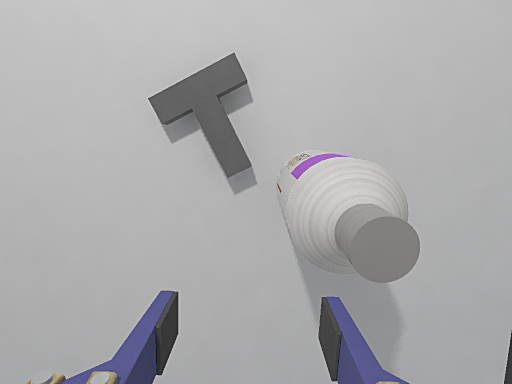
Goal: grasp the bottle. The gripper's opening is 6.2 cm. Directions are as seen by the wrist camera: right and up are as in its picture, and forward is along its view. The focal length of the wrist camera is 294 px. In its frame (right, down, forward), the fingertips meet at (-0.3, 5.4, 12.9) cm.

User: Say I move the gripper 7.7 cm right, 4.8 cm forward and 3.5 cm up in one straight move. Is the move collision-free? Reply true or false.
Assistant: false
